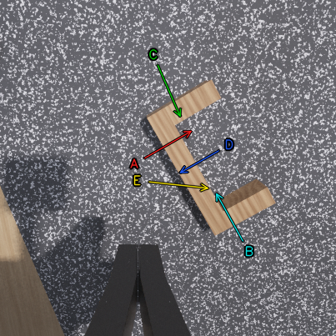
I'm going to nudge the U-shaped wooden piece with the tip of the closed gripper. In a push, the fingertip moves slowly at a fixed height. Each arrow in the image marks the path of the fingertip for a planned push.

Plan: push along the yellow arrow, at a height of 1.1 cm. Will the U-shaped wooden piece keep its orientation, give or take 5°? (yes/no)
no
